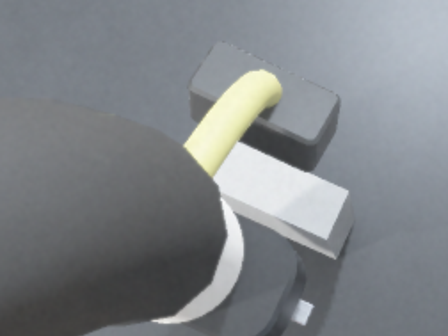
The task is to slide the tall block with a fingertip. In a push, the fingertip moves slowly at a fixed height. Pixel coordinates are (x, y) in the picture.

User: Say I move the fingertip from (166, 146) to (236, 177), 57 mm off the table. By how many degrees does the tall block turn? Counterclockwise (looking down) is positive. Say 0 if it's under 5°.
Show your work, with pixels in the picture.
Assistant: In the picture, it goes mostly right.
The center of mass is at (280, 200). Projected to the push's height, it's at (276, 194).
The push's line passes through the center of mass.
Pushing right, through the center of mass, slides it with almost no turn.
Answer: 0
